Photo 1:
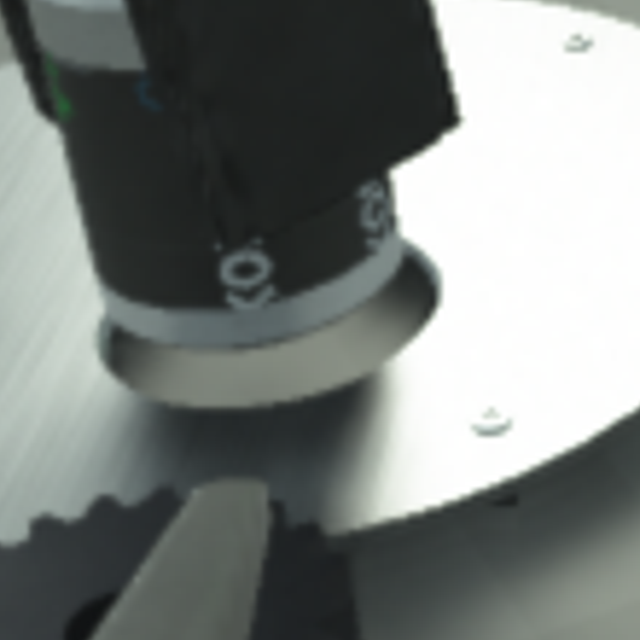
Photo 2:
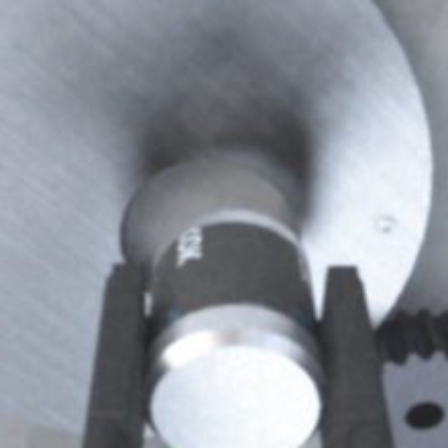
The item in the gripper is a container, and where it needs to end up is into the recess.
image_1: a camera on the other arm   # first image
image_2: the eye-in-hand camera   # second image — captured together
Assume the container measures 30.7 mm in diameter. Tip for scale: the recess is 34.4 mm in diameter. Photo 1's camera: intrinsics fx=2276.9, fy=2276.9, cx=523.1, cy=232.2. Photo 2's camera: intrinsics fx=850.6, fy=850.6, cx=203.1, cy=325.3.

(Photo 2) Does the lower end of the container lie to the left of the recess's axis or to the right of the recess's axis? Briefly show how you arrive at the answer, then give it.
Leading end at (231, 272), recess at (209, 242)
Gap along the axis ≈ 6.4 mm
Pushed straight in, it lands at (230, 254)
Its miss has a component of 20.7 px to the right
Scale that way ≈ 4.98 px/mm
Offset = 20.7 / 4.98 = 4.2 mm
Answer: Right
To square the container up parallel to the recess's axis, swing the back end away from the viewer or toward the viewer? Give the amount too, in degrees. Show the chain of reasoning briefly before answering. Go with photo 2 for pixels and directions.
If it were straight, the container would be seen about 35° from end-on
It's seen about 35° from end-on
Its back end leans 35 - 35 = 0°
Answer: 0°
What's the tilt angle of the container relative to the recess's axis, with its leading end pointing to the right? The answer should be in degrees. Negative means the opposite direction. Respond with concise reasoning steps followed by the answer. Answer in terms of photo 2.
Leading end at (231, 272)
30 mm back along its center line: (234, 374)
If it were straight, that would be at (234, 374)
The difference has a component of 0.0 px to the right
At about 5.94 px/mm, that's 0.0 / 5.94 = 0.0 mm
Its back end leans asin(0.0 / 30) = 0° that way
Answer: 0
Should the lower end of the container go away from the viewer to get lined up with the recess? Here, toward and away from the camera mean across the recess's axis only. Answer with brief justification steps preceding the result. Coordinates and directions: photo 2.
Photo 2: leading end at (231, 272), recess at (209, 242)
Photo 1: leading end at (256, 279), recess at (270, 308)
Let g be the gap along the axis, d the offset away from photo 2's camera, and s the offset to the right in photo 2
s ≈ 4.2 mm
In photo 2 it looks 5.9 mm out along the axis: 0.54 g + 0.84 d - 0.02 s = 5.9
In photo 1 it looks 3.1 mm out along the axis: 0.87 g - 0.21 d - 0.45 s = 3.1
Solving: g = 6.5 mm, d = 3.0 mm
Answer: No
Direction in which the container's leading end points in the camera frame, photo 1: [0.12, 0.86, 0.49]
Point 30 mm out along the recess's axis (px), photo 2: (209, 337)
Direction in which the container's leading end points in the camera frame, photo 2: [0.01, -0.62, 0.78]
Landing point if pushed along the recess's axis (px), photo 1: (267, 333)
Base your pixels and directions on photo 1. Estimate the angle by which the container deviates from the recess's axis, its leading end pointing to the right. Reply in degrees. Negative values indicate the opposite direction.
0
